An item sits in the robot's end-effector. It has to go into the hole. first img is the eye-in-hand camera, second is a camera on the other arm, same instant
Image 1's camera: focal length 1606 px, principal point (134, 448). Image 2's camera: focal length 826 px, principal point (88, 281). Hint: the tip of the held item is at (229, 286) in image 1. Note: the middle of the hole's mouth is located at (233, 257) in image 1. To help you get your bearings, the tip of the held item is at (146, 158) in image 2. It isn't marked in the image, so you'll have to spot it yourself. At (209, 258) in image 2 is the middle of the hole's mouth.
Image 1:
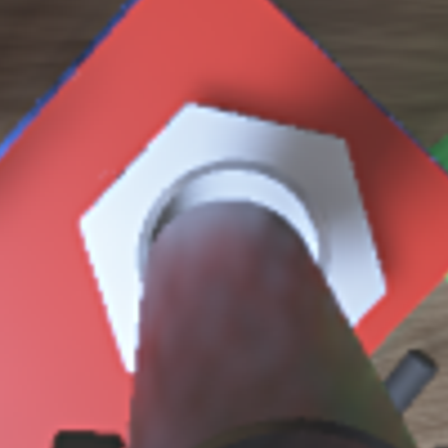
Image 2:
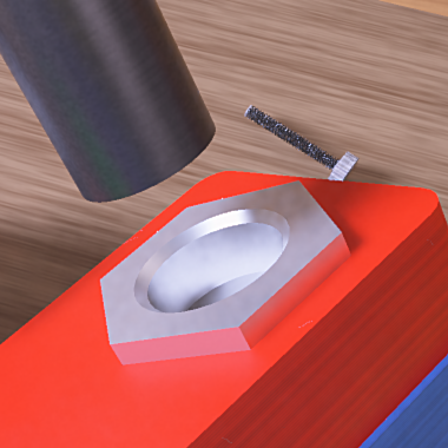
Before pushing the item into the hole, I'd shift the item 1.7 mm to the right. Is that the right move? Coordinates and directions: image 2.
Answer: Yes. It's already straight, so go ahead.
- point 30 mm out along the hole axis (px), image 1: (241, 289)
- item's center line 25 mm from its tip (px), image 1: (236, 319)
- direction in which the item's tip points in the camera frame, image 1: [0.02, -0.28, 0.96]
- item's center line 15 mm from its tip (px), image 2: (108, 86)
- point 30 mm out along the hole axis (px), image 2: (140, 126)
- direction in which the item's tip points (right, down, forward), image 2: [0.47, 0.77, 0.42]
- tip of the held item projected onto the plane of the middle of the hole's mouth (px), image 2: (201, 262)
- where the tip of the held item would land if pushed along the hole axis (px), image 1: (224, 261)
